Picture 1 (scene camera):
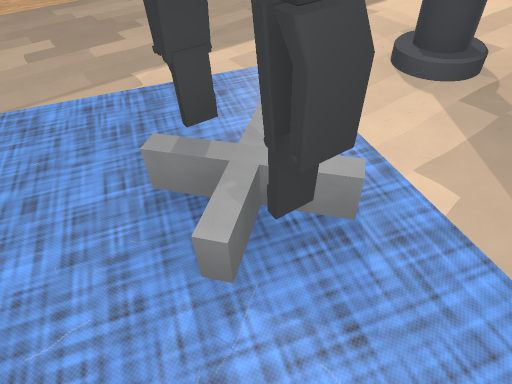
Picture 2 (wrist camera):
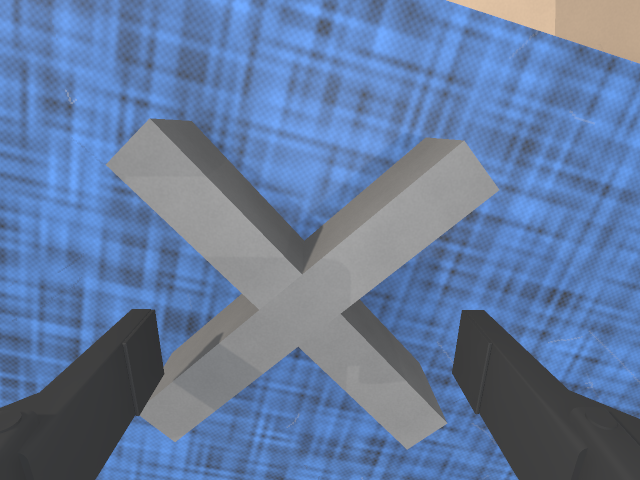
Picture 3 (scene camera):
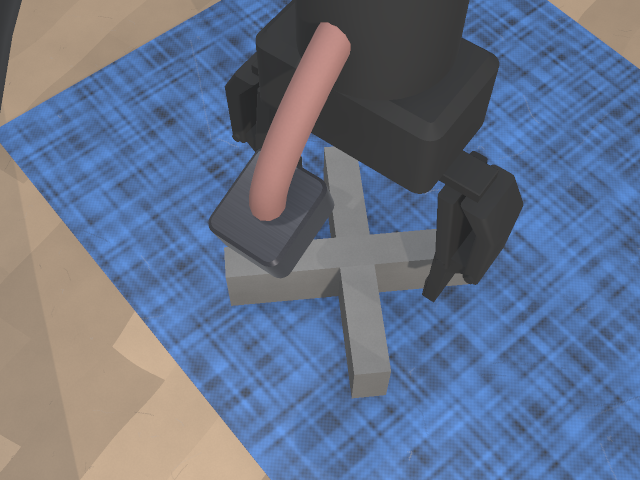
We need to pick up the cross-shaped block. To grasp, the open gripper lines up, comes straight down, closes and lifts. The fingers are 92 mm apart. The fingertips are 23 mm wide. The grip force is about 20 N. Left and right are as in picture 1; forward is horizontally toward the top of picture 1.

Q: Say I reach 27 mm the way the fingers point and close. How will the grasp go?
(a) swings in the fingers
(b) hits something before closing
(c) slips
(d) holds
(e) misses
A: d
